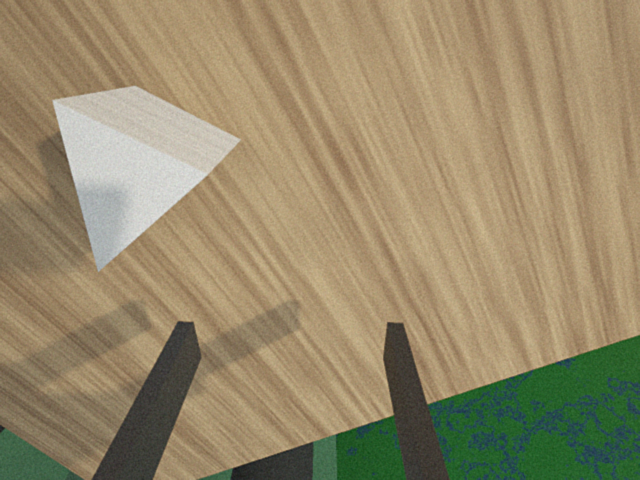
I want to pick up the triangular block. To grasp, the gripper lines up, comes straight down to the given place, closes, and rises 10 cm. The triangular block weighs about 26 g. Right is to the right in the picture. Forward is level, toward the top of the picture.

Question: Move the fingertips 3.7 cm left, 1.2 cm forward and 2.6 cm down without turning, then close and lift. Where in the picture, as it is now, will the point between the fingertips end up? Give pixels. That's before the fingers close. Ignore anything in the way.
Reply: [194, 262]

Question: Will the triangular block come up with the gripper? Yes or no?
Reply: No

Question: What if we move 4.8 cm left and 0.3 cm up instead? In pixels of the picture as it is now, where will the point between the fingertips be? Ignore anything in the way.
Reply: [135, 344]

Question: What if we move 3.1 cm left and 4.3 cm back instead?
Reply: [213, 422]

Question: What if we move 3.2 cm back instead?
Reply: [294, 405]

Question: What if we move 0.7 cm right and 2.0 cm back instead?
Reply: [312, 381]
